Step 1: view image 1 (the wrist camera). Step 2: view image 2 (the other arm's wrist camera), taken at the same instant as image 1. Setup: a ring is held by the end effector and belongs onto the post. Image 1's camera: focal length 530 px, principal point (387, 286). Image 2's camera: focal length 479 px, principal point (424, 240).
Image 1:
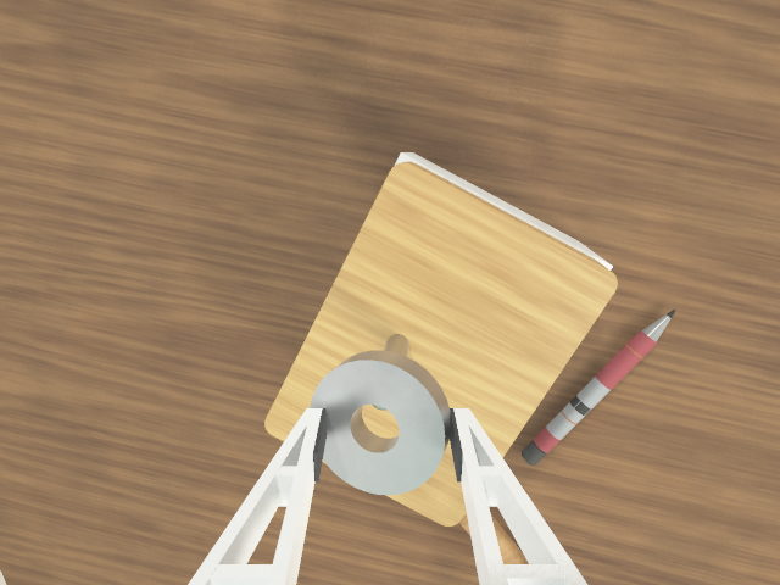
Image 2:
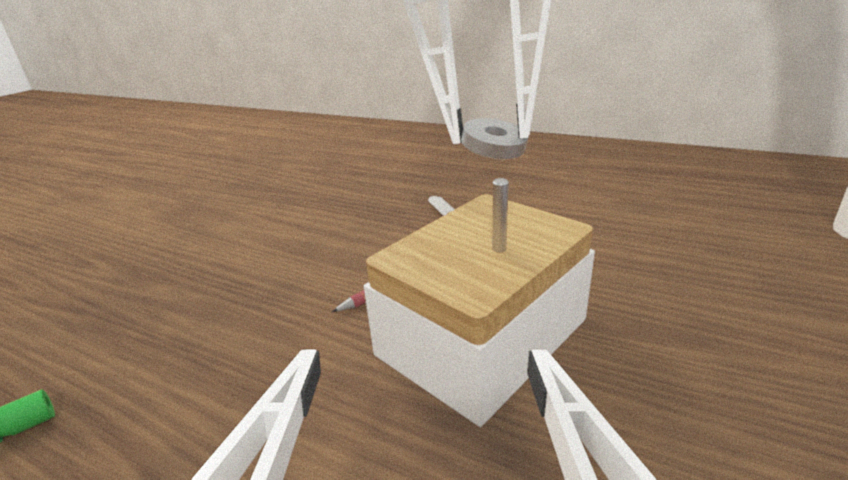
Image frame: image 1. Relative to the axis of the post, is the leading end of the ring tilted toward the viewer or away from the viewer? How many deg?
away, 0.2°

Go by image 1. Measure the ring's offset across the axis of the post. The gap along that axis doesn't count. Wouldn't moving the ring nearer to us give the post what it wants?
No

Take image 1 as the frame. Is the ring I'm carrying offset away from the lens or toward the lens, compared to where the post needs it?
It's offset toward the lens.

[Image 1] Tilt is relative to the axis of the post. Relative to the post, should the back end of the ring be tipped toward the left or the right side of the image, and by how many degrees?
Toward the right side, 11.6 degrees

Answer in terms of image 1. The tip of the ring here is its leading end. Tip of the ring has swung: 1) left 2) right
2

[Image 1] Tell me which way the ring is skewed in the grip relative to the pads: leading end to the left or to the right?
right
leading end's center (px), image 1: (384, 415)
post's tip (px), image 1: (382, 398)
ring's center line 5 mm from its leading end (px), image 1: (378, 423)
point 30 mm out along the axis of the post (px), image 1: (368, 448)
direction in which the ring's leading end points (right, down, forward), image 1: [0.31, -0.18, 0.93]
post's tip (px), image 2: (500, 180)
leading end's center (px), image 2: (493, 144)
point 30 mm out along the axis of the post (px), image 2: (501, 133)
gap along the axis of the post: 25 mm
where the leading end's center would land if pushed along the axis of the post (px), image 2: (492, 185)
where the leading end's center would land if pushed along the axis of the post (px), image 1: (394, 377)

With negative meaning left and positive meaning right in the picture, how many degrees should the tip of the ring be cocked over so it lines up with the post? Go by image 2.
10.6°

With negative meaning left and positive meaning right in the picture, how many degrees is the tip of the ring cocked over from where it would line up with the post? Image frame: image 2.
-10.6°
